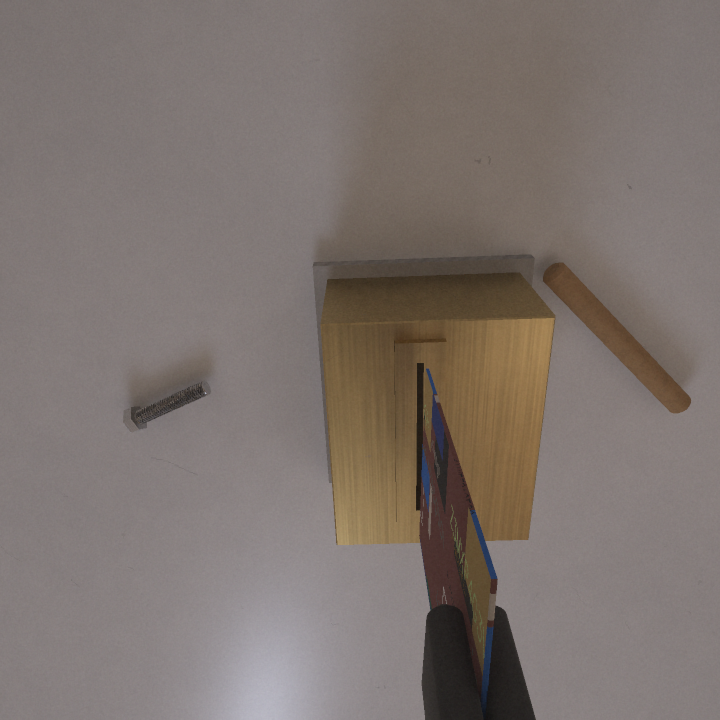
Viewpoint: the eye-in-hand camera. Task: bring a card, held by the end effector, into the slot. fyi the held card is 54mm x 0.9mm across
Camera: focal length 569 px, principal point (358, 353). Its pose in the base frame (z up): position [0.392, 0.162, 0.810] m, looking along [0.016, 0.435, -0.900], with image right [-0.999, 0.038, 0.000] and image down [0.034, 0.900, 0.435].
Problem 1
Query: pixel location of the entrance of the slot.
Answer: (419, 441)
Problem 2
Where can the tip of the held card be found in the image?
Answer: (423, 455)
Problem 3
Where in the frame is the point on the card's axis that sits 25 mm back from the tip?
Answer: (433, 503)
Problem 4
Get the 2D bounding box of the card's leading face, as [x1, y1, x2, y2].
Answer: [419, 372, 428, 531]
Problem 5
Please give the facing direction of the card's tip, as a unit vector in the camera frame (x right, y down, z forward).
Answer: [0.01, -0.30, 0.95]
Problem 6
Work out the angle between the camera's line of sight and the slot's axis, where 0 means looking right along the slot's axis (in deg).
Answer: 35
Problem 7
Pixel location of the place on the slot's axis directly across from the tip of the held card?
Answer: (423, 464)
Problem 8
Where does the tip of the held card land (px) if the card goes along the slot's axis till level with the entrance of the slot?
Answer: (419, 433)
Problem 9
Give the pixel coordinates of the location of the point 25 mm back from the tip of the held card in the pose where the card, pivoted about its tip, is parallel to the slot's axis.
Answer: (433, 515)
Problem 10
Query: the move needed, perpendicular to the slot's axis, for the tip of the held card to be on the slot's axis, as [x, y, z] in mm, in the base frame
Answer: [0.0, 3.1, 0.0]
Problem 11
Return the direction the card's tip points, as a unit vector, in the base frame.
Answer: [-0.01, 0.14, -0.99]
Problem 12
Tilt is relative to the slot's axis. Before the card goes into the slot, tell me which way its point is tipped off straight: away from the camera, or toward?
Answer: Away
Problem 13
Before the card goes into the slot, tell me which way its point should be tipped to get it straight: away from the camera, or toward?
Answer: Toward
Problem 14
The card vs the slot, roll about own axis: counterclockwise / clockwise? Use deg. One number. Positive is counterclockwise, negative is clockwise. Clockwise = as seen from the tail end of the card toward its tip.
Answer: -2
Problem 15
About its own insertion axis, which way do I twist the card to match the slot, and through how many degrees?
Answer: Counterclockwise, through 2 degrees.
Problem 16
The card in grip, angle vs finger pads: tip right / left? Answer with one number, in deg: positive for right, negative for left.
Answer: 1
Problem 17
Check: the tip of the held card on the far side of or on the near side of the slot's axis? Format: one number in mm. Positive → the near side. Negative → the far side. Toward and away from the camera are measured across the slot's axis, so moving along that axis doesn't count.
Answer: 3.0
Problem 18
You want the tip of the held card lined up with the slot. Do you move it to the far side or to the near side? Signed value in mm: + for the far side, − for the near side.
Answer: 3.0
